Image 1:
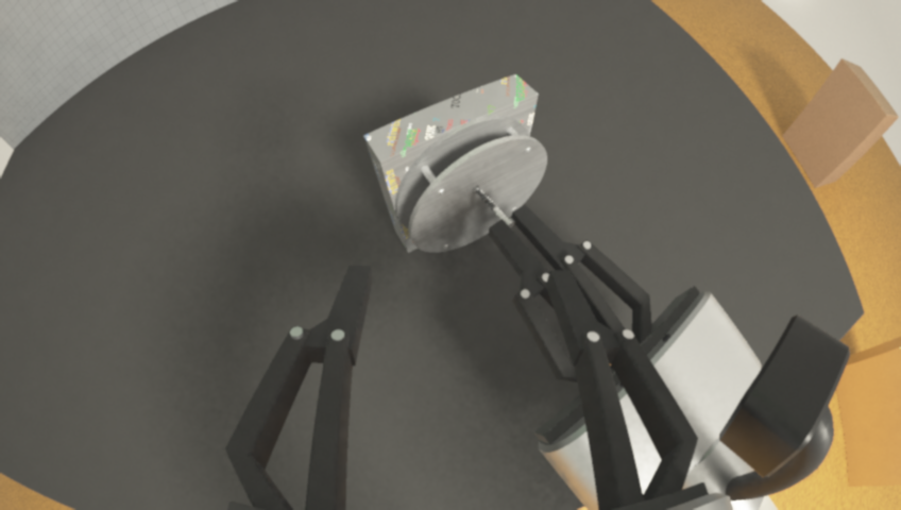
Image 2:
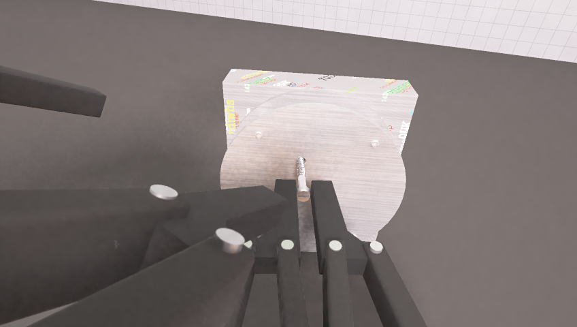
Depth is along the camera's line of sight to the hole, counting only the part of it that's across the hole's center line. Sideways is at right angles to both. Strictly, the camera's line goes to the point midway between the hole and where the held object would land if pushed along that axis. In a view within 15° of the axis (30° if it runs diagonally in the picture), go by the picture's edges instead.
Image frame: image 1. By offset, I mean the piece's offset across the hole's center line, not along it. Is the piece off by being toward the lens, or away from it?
Toward the lens, 3.8 mm.
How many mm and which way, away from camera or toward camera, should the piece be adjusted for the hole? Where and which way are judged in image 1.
3.8 mm away from the camera.
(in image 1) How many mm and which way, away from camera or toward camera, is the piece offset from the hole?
3.8 mm toward the camera.
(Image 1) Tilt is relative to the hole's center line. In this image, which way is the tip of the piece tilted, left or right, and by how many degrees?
Left, 4 degrees
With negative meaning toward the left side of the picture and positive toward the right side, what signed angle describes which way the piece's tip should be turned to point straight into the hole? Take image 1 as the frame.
+4°
